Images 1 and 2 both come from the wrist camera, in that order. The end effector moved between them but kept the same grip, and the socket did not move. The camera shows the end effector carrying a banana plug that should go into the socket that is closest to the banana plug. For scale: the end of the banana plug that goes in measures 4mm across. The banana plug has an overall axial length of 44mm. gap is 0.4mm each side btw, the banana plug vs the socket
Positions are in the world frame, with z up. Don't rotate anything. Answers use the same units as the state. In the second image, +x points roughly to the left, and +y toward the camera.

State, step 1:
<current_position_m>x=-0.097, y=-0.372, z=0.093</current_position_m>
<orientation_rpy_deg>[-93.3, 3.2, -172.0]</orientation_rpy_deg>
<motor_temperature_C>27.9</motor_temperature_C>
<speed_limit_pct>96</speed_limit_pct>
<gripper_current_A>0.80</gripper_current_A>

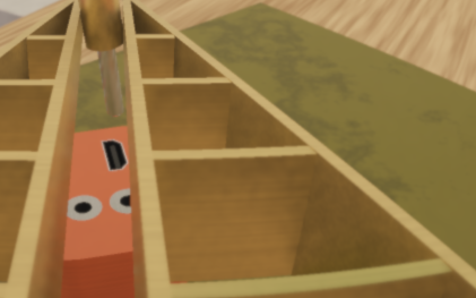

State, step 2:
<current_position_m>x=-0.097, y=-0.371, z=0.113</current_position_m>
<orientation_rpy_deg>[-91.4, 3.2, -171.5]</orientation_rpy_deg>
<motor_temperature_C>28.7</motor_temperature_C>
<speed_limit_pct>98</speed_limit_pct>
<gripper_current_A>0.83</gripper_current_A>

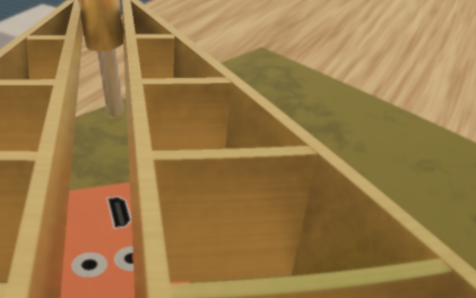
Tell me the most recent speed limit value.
98%
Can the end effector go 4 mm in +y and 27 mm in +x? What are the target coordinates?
x=-0.070, y=-0.367, z=0.113
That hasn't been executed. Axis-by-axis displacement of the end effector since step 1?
x=0.000, y=0.001, z=0.020
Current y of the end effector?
-0.371 m
